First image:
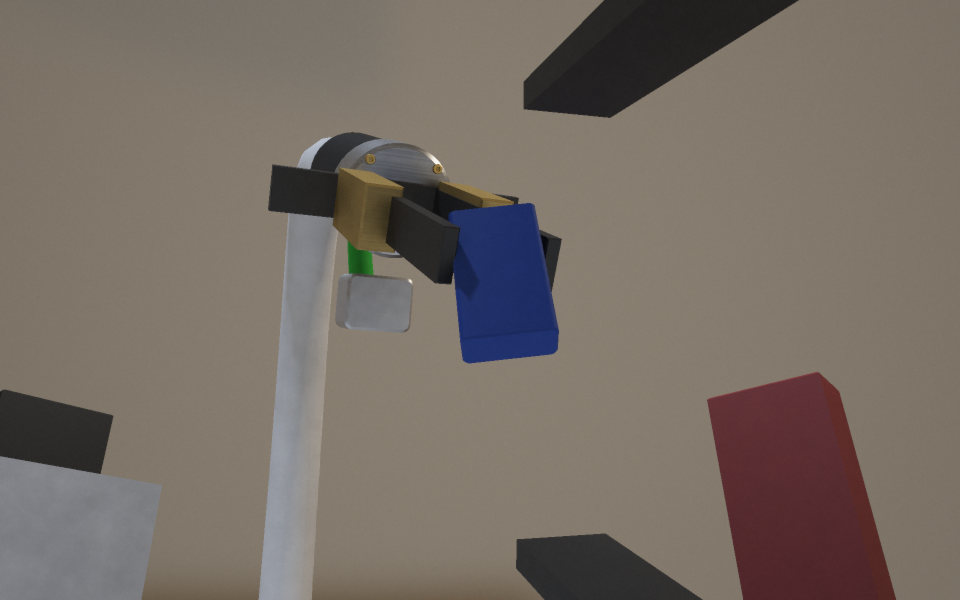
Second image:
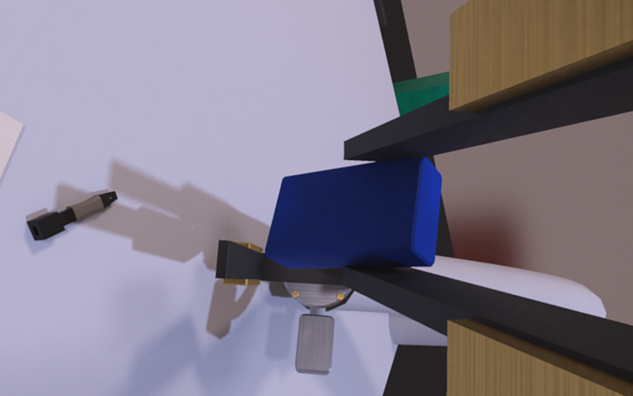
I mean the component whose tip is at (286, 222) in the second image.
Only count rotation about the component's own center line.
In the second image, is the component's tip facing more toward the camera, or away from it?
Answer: away
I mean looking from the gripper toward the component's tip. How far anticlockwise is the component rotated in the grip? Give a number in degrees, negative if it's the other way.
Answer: -24
